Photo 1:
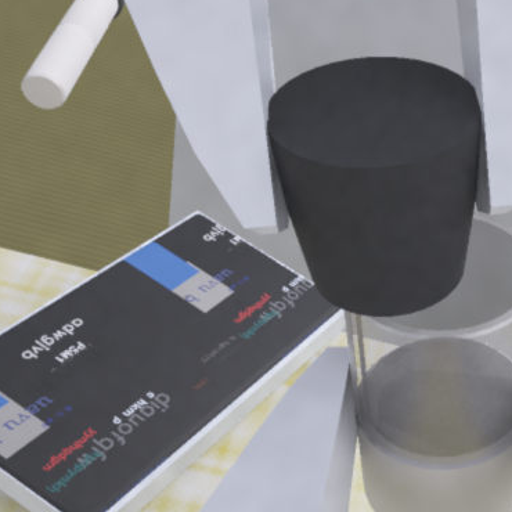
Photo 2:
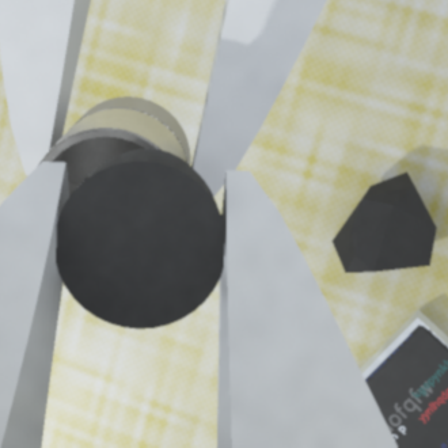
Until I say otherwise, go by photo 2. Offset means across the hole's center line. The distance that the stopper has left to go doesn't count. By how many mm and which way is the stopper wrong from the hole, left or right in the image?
7.3 mm right
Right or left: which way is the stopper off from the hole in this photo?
It's off to the right.
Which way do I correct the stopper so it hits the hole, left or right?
left
